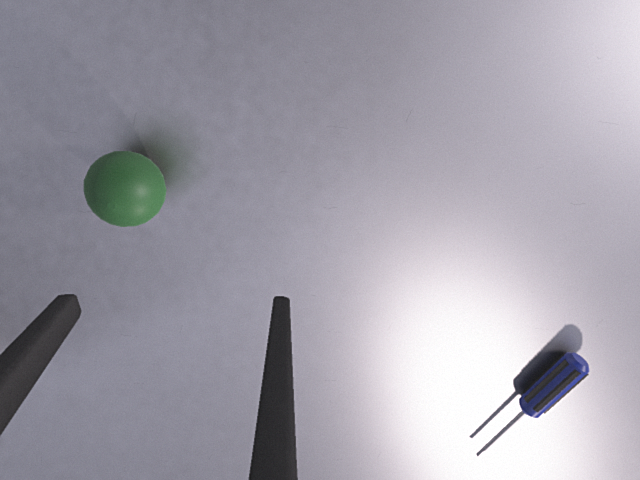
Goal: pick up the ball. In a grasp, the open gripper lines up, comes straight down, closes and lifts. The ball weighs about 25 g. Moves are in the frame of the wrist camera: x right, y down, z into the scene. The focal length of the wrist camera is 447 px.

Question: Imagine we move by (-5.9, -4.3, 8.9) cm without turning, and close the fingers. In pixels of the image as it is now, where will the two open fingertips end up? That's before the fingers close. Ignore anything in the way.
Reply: (59, 199) and (181, 201)

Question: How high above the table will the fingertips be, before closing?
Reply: 3.8 cm

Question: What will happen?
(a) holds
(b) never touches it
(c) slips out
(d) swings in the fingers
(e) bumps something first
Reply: c

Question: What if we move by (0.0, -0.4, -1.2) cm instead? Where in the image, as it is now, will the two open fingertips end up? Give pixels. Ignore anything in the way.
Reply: (57, 296) and (269, 298)

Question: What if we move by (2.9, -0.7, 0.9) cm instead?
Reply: (174, 281) and (357, 283)

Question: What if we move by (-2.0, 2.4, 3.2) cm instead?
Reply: (73, 351) and (234, 353)

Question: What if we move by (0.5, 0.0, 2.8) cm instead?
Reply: (129, 293) and (293, 295)
